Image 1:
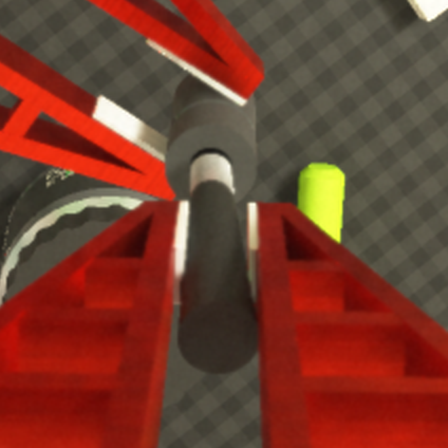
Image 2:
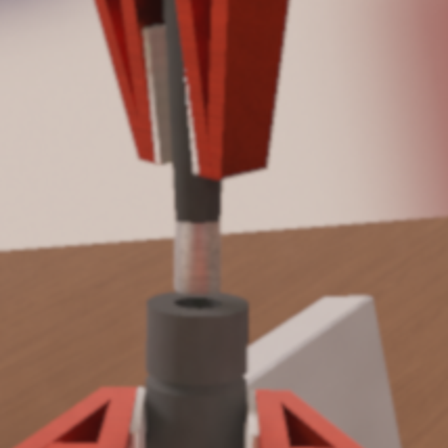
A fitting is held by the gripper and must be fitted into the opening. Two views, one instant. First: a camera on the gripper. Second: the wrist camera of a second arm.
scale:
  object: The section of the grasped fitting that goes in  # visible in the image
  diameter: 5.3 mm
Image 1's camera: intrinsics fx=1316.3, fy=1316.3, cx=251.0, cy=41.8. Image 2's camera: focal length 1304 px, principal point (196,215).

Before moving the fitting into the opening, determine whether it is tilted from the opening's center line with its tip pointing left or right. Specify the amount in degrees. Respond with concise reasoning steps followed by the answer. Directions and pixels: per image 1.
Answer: Tip at (210,172)
30 mm back along its center line: (216,288)
If it were straight, that would be at (204,287)
The difference has a component of 11.6 px right
At about 9.61 px/mm, that's 11.6 / 9.61 = 1.2 mm
Its rear end leans asin(1.2 / 30) = 2° that way, so its tip points left
Answer: left, 2°
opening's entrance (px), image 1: (210,167)
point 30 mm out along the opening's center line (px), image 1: (204,281)
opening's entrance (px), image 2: (198,303)
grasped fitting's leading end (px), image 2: (198,290)
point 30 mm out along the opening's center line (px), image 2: (203,37)
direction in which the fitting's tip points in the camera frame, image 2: [0.00, 0.99, 0.15]
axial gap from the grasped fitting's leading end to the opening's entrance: 1.5 mm
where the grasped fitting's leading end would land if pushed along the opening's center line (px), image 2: (197,303)
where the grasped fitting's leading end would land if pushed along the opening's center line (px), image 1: (210,167)
